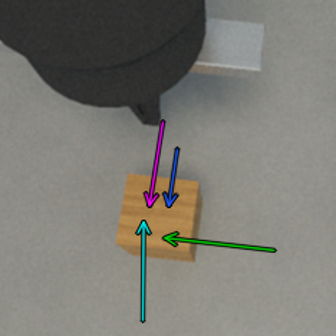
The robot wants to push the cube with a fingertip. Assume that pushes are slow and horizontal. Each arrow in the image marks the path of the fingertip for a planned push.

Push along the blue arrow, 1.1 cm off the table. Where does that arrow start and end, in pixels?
From [177, 149] to [168, 205]

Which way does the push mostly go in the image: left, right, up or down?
down

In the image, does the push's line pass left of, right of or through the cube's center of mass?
Through it

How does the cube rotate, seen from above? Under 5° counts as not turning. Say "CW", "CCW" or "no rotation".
no rotation
